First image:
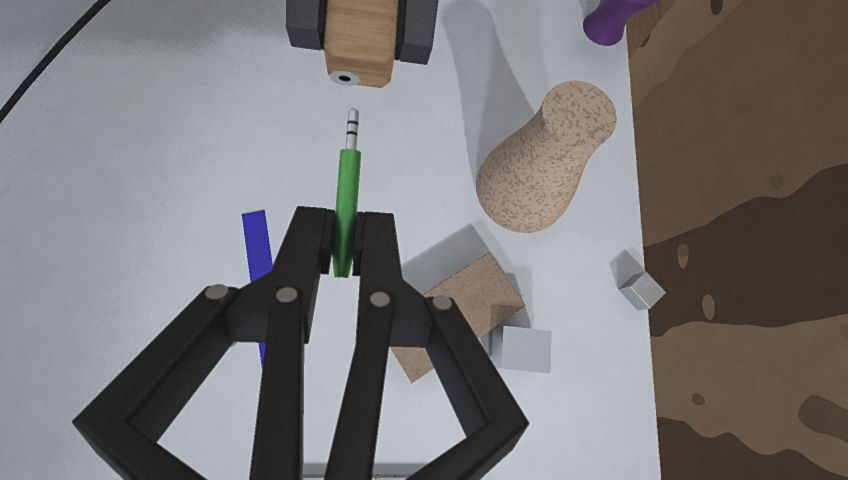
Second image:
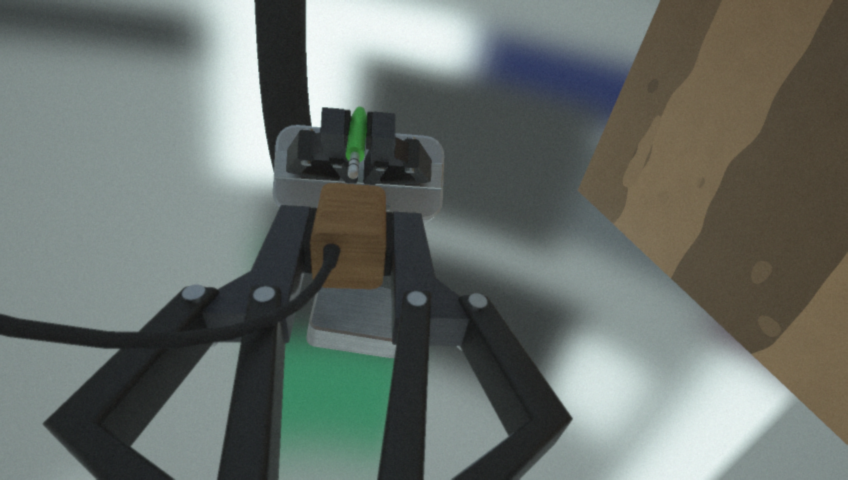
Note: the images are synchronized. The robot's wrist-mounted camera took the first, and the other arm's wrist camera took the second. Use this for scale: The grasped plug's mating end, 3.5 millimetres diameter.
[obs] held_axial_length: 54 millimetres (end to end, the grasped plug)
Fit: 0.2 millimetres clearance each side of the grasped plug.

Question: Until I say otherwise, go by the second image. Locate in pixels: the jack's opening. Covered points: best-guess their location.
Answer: [340, 194]

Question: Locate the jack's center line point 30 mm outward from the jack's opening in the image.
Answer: [346, 150]

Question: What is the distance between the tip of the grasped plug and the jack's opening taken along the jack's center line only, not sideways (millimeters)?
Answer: 9.2

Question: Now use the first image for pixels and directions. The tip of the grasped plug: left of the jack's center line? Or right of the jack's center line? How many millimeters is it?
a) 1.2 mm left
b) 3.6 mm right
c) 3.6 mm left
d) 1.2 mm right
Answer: b

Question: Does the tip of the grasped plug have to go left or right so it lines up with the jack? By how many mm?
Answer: 3.6 mm left

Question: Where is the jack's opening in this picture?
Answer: [344, 78]

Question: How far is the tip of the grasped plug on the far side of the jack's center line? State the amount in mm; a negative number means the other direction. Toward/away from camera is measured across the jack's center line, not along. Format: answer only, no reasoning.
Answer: 2.0

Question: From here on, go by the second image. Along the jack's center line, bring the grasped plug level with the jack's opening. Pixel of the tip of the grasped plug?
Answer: [351, 190]

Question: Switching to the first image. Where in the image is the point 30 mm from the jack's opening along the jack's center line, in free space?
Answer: [337, 170]

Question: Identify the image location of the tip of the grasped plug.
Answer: [353, 110]

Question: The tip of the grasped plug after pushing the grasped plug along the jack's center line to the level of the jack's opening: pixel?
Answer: [355, 83]

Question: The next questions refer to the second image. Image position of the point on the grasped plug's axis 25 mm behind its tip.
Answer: [356, 141]

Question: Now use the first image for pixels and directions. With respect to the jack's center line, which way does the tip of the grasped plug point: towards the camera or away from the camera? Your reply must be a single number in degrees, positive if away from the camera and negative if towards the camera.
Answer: 0.0

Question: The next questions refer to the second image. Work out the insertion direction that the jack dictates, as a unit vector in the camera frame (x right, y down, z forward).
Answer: [0.07, 0.64, -0.76]

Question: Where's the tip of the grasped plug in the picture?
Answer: [352, 175]
